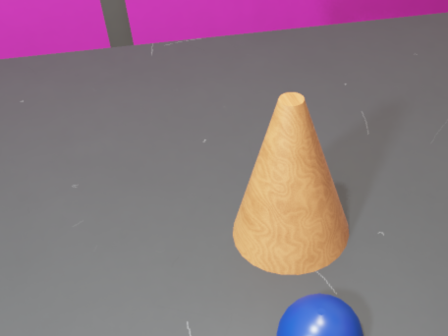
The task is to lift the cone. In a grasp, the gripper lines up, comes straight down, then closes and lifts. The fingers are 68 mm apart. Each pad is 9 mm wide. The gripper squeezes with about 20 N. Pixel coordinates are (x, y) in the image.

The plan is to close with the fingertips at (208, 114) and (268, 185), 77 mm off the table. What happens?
The fingers miss it, and close on air.
